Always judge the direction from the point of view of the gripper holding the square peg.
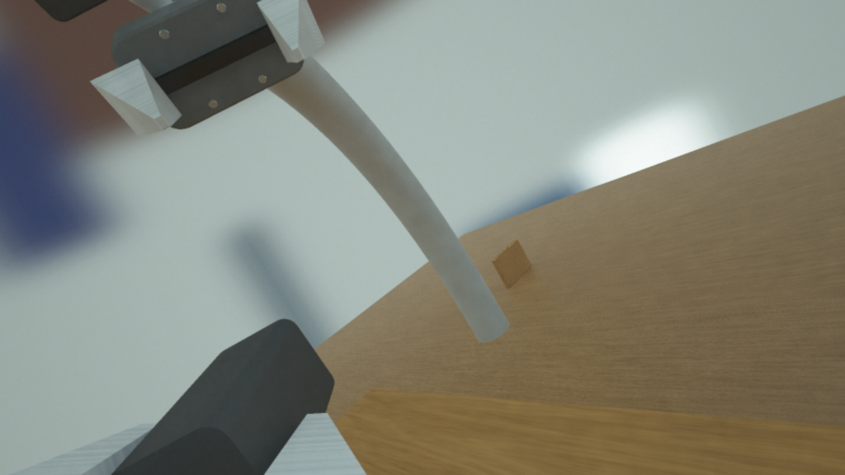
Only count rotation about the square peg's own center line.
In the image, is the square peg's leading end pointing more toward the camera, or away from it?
Away

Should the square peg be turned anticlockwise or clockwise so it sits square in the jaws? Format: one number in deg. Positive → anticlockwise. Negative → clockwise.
-27
